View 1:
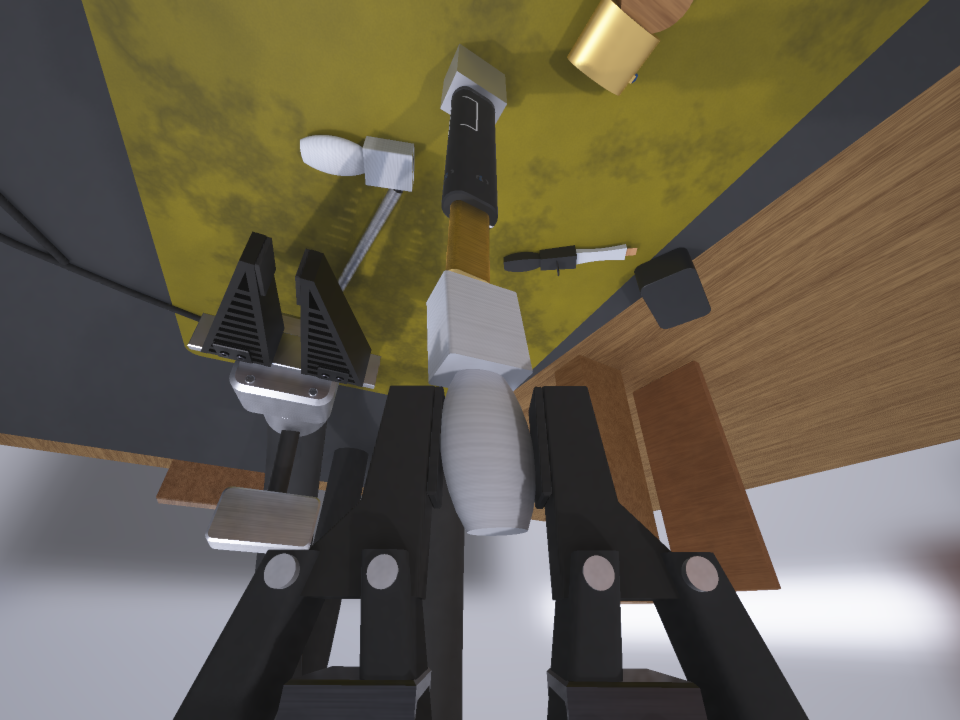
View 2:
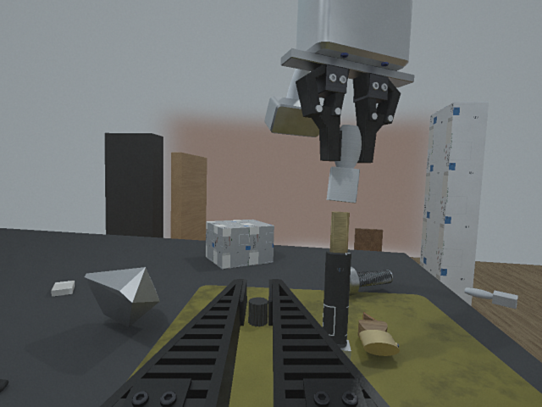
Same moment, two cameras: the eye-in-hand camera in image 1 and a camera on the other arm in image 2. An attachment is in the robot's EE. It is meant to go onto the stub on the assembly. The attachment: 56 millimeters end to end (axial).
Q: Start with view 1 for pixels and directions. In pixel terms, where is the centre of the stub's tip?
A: (467, 281)
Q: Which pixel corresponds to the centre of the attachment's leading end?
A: (471, 297)
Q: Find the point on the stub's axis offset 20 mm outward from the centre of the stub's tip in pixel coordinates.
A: (465, 340)
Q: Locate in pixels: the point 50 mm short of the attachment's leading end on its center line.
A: (494, 495)
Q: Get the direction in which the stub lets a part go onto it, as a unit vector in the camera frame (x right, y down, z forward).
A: [0.01, -0.83, 0.55]
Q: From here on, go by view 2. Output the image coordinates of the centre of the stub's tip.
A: (340, 212)
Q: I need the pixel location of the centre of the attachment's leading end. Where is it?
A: (340, 201)
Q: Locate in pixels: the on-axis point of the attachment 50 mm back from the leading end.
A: (348, 134)
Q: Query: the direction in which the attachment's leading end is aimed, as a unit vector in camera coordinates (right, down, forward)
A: [-0.11, 0.99, 0.02]
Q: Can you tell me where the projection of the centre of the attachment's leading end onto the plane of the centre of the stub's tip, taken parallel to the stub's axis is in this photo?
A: (340, 211)
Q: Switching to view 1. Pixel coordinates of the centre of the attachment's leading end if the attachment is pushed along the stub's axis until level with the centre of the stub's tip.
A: (472, 276)
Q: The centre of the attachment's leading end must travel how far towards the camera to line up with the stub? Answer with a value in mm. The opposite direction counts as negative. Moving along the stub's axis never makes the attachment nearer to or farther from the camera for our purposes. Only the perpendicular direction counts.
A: -2.1
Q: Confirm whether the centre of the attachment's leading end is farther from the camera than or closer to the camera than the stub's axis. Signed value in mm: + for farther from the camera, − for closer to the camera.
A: -2.1
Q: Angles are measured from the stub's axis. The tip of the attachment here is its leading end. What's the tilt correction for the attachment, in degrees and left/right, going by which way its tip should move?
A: 6° right
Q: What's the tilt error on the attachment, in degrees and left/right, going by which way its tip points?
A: 6° left
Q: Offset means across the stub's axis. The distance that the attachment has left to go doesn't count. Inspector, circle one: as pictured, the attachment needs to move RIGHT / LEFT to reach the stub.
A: Left
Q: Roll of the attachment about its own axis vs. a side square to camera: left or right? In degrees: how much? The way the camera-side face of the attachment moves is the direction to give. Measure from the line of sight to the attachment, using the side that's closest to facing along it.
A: right, 31 degrees
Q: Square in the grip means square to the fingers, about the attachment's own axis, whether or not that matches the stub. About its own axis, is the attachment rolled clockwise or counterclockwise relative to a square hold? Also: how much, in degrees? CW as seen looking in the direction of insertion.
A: clockwise, 28 degrees
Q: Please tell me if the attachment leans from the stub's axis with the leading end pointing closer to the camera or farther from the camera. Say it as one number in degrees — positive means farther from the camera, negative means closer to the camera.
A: 2
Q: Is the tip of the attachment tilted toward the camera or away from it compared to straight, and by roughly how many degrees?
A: Away from the camera, 2°
